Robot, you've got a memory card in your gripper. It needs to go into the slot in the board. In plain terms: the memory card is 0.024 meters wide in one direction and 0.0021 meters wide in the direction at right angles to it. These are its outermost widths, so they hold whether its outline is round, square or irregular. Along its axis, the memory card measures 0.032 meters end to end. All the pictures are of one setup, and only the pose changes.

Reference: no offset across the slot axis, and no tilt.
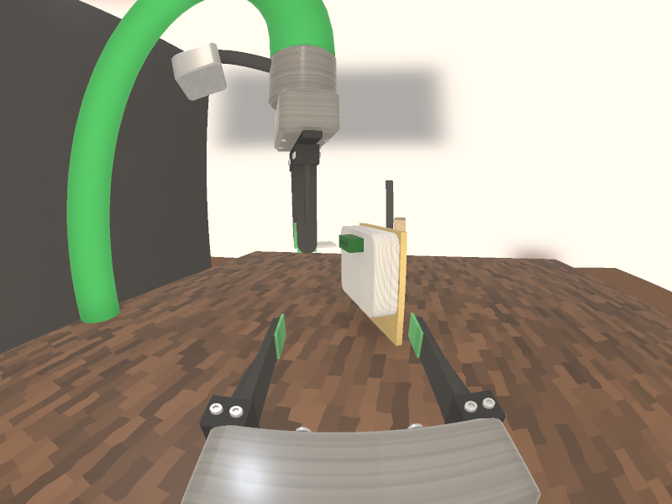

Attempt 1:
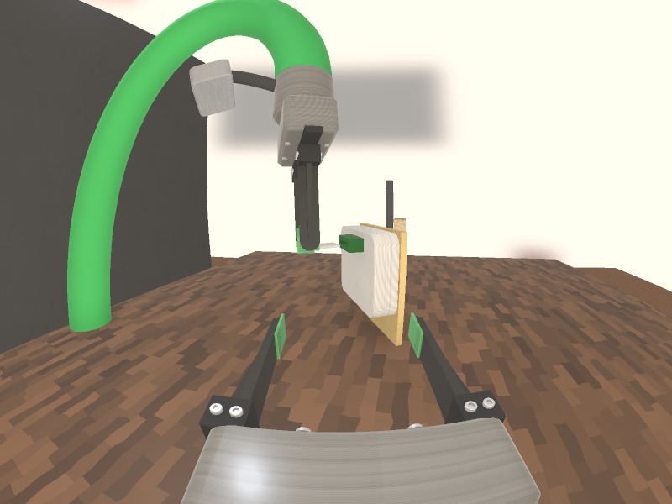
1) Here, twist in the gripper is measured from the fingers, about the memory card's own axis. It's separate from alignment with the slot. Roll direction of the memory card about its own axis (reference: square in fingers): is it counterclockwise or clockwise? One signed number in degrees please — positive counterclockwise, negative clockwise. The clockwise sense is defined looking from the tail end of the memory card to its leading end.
-13

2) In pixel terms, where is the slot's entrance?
(343,243)

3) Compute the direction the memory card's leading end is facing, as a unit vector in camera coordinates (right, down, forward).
[0.97, -0.09, 0.24]

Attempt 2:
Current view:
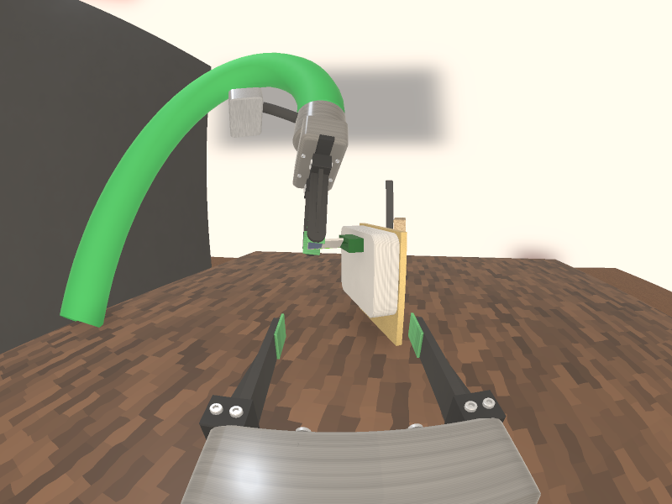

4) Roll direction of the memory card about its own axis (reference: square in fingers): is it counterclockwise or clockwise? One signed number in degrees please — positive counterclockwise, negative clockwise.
-7

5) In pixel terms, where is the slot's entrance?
(343,243)

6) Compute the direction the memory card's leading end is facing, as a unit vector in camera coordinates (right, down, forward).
[0.99, -0.06, 0.15]

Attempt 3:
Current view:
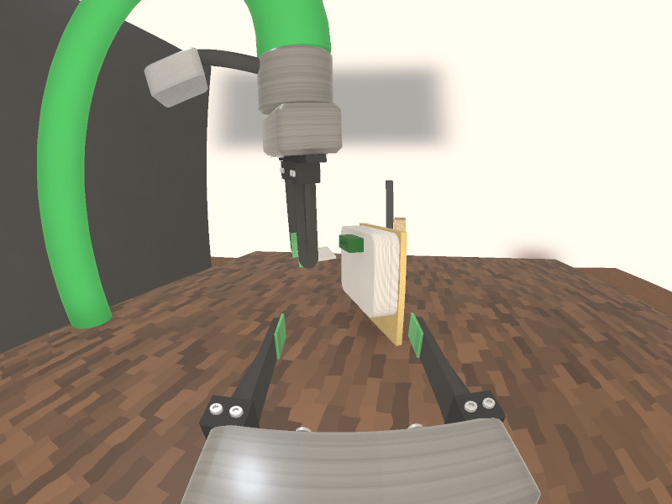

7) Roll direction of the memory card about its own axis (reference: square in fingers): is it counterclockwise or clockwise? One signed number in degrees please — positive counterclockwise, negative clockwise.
-5

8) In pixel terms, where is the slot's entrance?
(343,243)

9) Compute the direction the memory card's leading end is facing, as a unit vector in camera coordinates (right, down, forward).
[0.93, -0.16, 0.33]

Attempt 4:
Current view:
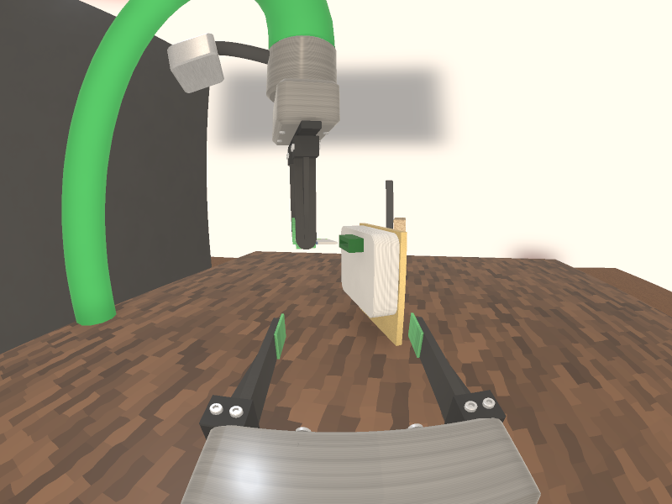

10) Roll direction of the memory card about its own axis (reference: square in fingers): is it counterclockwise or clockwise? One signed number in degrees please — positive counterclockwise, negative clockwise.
0

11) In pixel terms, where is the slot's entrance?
(343,243)

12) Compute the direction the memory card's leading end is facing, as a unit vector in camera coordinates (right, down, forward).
[0.91, -0.02, 0.42]

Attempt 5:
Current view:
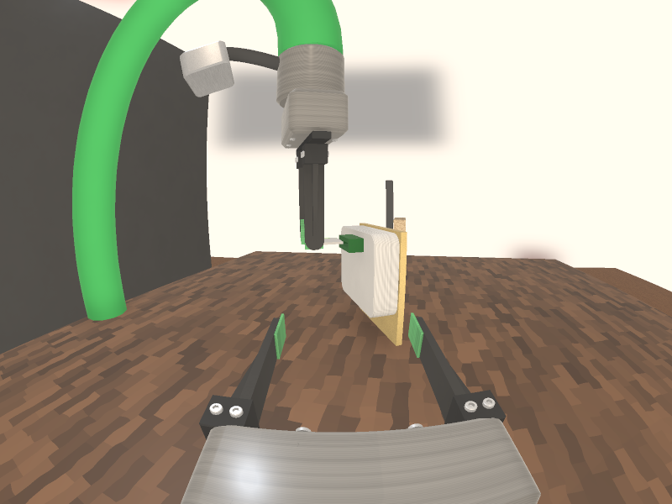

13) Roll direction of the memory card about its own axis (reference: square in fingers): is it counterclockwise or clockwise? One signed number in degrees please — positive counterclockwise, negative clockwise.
0

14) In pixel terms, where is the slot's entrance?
(343,243)

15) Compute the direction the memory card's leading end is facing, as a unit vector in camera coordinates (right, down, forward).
[0.97, -0.06, 0.24]

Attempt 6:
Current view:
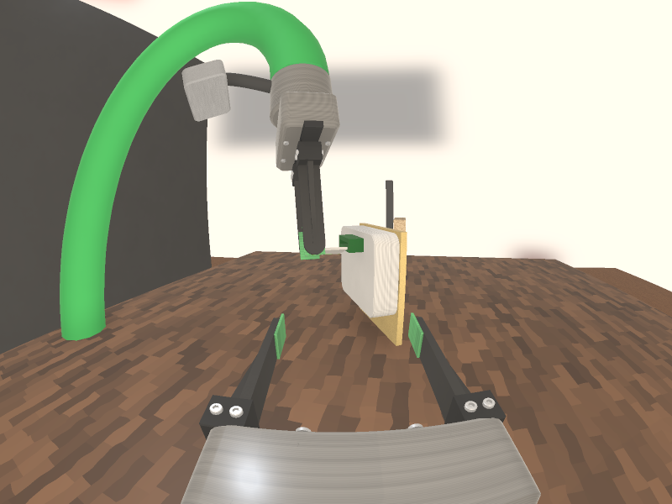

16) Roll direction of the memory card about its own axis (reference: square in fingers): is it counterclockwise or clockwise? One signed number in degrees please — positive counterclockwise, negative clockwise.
0

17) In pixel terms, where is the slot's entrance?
(343,243)

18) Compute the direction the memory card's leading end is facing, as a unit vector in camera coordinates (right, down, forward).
[0.97, -0.05, 0.24]

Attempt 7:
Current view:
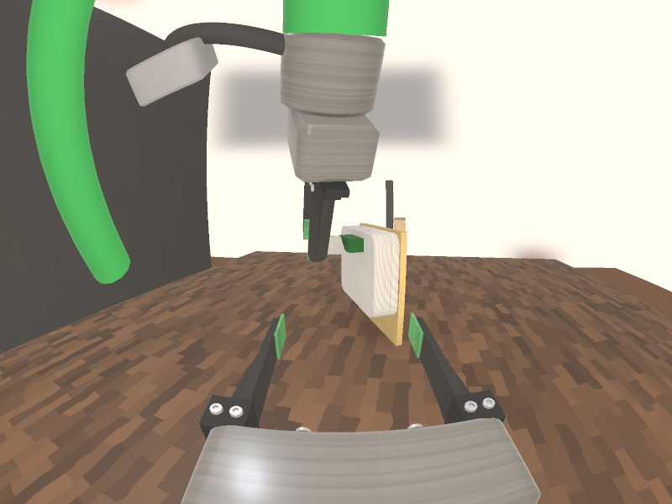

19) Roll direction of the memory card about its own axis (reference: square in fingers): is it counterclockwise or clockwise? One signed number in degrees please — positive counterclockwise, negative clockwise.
0

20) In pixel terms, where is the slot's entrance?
(343,243)

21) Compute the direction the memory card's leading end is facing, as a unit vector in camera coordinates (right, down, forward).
[0.96, -0.01, 0.27]
